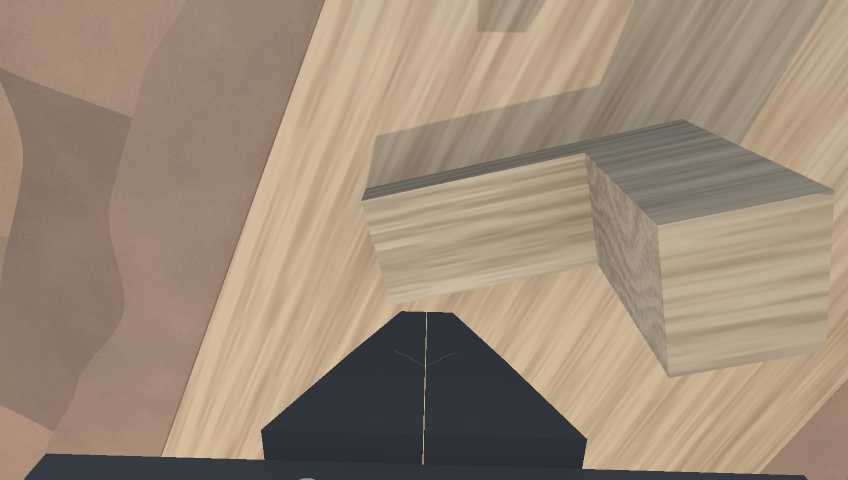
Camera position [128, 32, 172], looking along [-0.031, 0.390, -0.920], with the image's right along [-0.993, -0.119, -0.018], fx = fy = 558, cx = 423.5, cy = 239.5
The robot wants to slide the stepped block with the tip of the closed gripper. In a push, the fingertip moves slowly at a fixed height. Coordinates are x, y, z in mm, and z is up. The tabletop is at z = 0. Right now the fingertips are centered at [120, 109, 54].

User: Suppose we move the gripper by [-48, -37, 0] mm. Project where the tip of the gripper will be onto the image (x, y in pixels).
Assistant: [655, 226]

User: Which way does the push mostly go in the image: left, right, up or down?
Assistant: right

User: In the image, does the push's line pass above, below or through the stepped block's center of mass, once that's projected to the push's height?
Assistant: Above it

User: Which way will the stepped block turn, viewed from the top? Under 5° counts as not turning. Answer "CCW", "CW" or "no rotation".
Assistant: CW
